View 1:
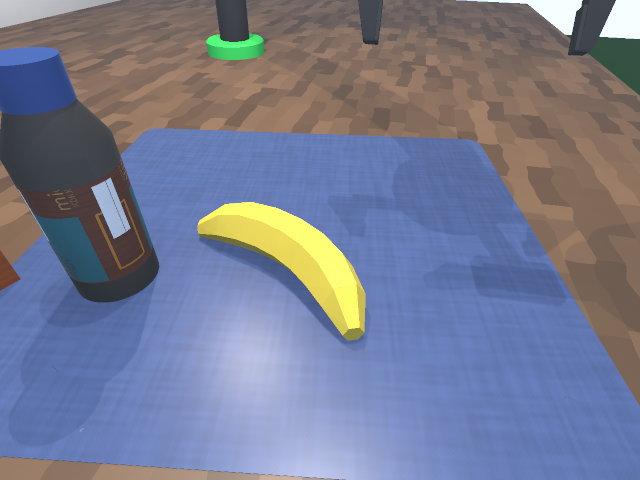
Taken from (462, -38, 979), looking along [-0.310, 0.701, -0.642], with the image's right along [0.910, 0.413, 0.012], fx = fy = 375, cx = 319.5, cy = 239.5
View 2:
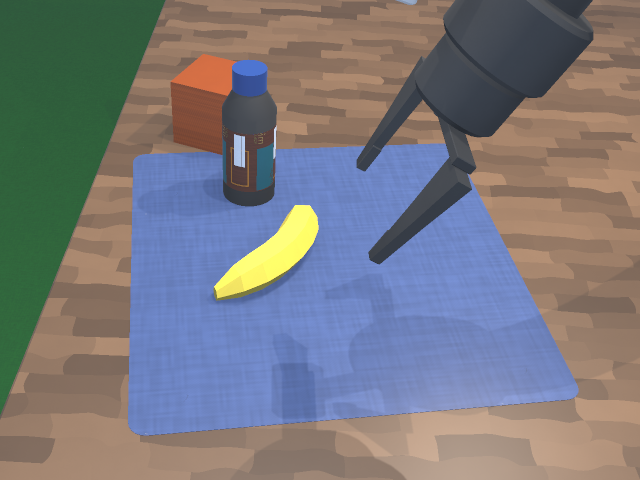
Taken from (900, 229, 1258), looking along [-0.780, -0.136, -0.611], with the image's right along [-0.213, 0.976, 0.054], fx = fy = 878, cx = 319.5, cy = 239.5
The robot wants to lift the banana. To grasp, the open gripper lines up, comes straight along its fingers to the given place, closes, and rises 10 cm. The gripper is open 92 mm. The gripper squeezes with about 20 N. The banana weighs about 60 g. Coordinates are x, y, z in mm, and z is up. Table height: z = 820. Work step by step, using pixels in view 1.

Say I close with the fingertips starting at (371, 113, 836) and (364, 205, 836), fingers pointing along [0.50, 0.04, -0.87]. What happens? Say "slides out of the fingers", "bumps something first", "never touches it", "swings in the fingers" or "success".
Open fingertips: (282, 235) and (331, 165)
Their height above the table: 16 mm
Way in: a finger hits the banana at (264, 218).
Answer: bumps something first
